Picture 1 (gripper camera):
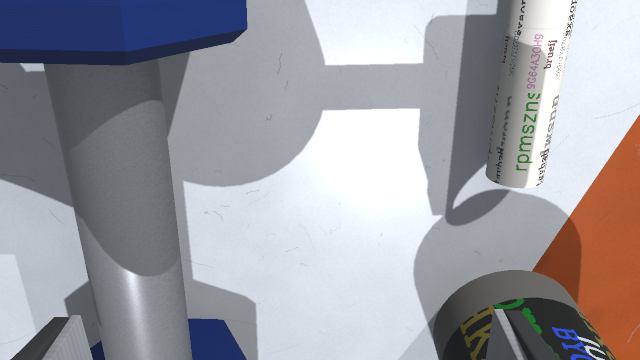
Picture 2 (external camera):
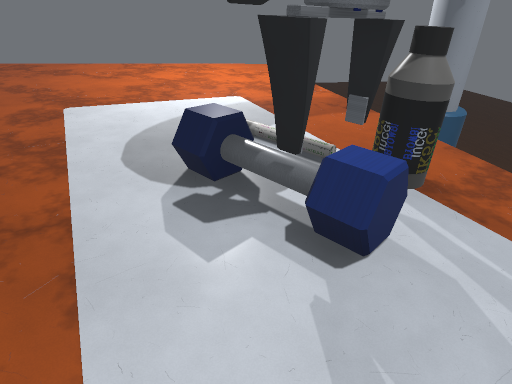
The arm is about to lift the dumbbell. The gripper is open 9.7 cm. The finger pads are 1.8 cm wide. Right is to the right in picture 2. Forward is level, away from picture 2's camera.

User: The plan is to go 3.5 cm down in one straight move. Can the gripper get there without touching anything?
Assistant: No
